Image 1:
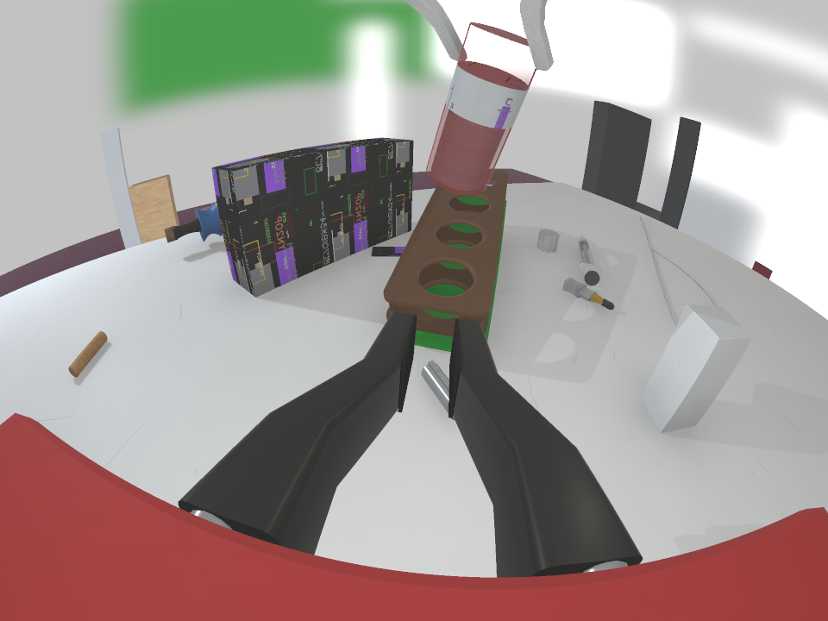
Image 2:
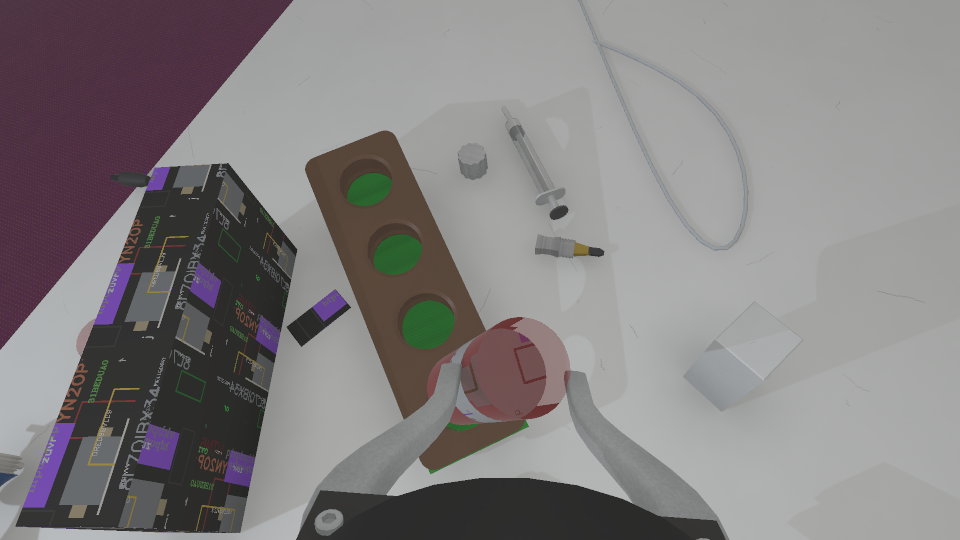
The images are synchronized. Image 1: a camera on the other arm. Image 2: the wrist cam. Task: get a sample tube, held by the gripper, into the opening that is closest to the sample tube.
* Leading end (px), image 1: (456, 177)
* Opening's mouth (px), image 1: (446, 275)
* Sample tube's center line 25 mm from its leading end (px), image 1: (472, 131)
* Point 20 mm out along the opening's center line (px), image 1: (447, 246)
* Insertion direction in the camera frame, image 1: [0.03, 0.70, 0.71]
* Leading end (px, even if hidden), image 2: (461, 388)
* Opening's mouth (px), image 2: (459, 399)
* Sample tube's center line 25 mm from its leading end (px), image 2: (479, 382)
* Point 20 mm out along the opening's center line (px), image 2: (458, 397)
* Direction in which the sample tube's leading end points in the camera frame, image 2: [-0.29, 0.30, 0.91]
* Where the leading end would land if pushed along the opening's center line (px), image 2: (465, 396)
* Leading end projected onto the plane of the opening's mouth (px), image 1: (452, 276)
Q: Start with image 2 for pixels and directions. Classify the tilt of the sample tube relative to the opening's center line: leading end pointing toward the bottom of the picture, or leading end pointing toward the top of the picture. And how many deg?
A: 1 degree down
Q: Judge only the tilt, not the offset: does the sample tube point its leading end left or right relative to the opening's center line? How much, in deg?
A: 17 degrees left
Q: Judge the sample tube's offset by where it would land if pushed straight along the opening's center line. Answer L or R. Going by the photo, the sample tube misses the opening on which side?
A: R
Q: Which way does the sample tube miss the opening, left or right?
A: right
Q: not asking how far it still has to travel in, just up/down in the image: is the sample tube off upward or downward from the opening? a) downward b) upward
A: b
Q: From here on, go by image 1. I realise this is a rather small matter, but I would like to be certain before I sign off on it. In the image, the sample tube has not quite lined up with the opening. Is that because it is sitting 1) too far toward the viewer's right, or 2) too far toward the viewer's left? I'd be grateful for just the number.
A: 1
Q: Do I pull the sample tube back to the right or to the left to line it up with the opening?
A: left
